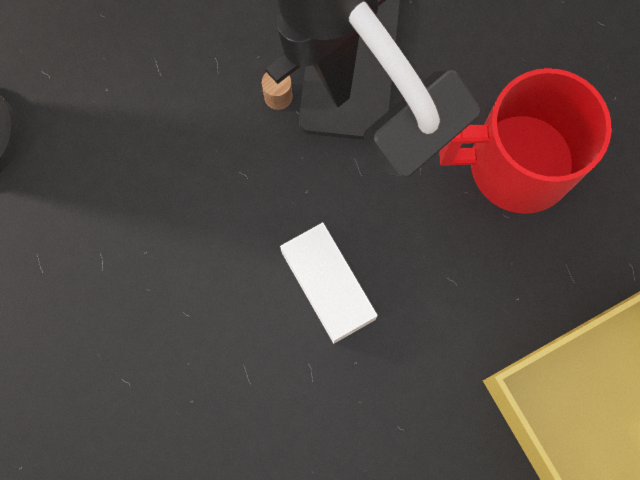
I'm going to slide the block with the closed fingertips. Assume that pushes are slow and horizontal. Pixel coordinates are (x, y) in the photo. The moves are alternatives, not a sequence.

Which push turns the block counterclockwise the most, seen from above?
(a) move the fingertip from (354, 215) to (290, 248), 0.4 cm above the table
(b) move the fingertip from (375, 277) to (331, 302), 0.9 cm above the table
(a)

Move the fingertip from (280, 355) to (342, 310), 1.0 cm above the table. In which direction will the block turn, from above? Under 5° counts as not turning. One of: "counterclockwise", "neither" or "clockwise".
counterclockwise

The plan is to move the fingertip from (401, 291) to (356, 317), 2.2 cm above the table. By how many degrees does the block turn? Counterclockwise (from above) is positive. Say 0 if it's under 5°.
-20

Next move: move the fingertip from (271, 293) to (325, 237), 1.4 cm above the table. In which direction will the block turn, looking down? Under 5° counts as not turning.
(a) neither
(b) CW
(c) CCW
b

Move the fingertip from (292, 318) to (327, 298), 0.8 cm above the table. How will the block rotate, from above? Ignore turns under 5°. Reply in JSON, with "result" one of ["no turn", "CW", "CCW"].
{"result": "CCW"}

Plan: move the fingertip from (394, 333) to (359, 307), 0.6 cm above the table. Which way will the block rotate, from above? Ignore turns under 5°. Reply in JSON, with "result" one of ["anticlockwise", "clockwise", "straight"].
{"result": "straight"}

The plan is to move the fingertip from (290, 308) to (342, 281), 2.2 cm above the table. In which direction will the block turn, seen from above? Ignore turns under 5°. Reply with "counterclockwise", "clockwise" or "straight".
counterclockwise

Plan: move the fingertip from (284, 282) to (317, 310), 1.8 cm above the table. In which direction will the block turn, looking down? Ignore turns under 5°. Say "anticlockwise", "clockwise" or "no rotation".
anticlockwise

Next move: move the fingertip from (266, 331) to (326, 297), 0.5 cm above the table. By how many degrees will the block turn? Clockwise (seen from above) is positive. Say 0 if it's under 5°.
-13

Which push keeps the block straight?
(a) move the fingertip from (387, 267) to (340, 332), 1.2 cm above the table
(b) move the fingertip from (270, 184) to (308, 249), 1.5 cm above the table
(b)
